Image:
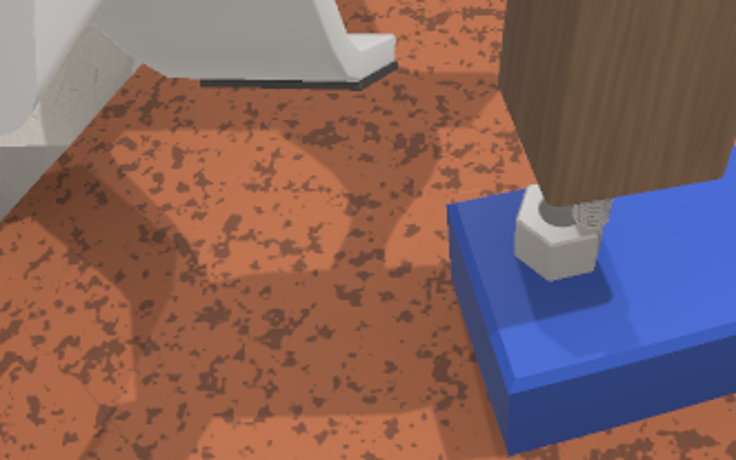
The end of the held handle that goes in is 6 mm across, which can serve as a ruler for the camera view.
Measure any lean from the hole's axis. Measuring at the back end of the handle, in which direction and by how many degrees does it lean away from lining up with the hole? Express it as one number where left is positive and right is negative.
-3°

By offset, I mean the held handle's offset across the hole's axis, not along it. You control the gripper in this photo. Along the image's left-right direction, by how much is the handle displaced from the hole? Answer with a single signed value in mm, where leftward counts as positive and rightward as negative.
-4.6 mm

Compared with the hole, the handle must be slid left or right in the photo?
Left

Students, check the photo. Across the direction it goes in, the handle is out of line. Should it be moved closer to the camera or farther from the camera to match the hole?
Farther

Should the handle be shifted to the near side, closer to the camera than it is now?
No

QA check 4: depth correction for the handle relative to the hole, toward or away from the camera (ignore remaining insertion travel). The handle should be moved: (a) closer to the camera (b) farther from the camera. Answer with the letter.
b
